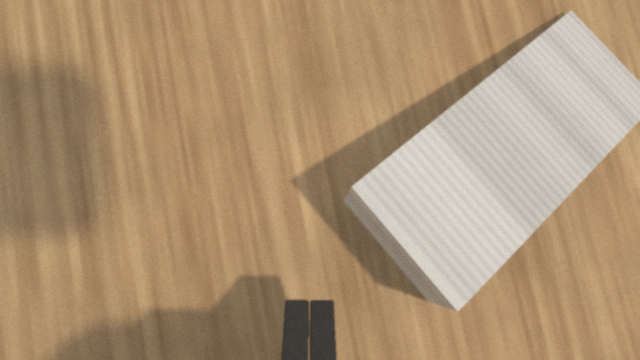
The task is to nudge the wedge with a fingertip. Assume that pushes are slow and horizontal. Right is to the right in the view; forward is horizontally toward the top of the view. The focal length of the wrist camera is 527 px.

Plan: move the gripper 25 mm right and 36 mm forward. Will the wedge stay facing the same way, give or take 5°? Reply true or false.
false

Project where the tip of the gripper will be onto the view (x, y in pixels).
(414, 166)

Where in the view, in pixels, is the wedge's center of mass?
(481, 172)

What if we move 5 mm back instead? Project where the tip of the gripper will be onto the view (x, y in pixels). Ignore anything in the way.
(309, 346)
